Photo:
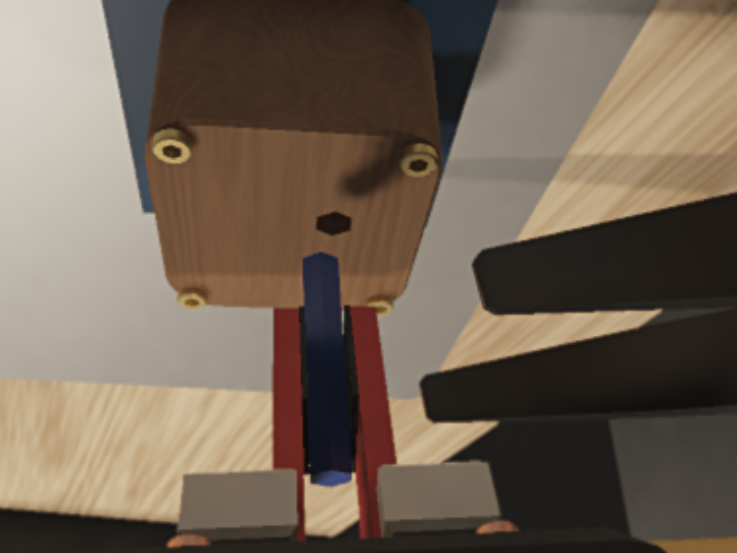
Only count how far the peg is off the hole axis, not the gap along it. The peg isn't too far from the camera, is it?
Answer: No, it isn't.
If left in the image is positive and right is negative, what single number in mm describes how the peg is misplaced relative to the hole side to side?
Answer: +2.7 mm
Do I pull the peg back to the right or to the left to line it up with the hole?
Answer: right
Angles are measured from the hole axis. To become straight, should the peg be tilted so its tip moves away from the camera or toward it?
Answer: It should be tilted so its tip moves toward the camera.
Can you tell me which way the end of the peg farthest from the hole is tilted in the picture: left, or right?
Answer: Right
